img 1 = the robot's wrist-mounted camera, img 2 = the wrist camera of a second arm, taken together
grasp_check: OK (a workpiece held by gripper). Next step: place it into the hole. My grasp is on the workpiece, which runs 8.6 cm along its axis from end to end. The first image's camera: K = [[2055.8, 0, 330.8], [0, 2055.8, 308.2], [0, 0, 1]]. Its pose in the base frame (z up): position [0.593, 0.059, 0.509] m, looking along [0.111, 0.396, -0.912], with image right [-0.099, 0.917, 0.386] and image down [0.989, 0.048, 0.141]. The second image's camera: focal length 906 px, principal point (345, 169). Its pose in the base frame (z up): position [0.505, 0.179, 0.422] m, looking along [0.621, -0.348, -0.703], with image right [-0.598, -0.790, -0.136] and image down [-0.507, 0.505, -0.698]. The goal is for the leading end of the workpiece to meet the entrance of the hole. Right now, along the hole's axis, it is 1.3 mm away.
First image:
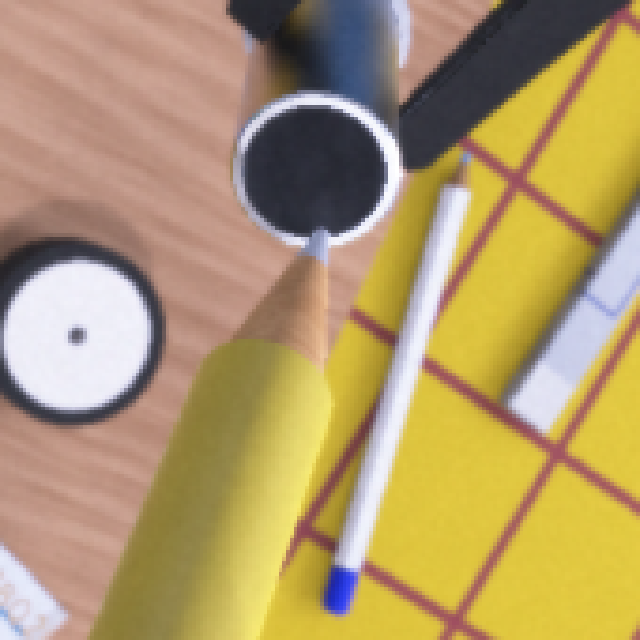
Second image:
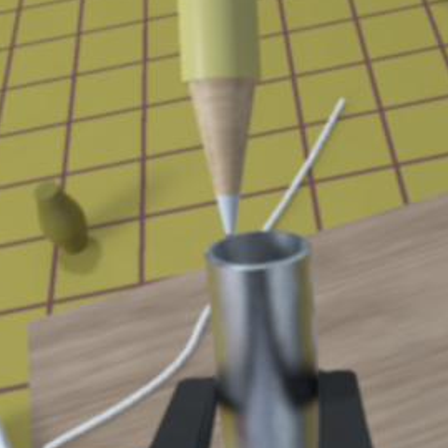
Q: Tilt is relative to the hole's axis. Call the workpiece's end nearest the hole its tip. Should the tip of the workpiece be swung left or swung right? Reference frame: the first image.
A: It should be swung left.

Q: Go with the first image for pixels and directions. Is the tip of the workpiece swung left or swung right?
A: It's swung right.

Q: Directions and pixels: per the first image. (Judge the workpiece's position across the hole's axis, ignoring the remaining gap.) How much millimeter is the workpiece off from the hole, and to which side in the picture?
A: 1.3 mm to the right

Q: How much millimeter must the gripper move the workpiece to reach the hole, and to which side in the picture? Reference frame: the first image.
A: 1.3 mm to the left

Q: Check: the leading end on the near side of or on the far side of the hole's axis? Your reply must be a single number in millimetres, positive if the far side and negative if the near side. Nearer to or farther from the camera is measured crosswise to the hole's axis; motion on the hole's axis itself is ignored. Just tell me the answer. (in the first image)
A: 6.4

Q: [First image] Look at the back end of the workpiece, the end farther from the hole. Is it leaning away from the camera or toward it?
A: Away

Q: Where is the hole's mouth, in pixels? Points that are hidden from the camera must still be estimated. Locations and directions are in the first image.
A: (314, 173)

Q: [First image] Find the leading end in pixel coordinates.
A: (322, 233)

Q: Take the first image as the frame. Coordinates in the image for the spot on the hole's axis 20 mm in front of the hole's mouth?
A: (307, 253)

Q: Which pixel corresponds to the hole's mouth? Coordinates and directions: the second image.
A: (257, 247)

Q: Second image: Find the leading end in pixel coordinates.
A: (230, 233)

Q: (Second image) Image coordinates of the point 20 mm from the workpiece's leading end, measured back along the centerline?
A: (224, 119)

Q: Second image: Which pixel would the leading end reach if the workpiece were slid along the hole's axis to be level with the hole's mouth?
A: (231, 240)

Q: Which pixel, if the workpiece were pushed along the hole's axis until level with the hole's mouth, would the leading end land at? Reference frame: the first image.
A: (322, 228)

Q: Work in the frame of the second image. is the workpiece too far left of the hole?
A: yes
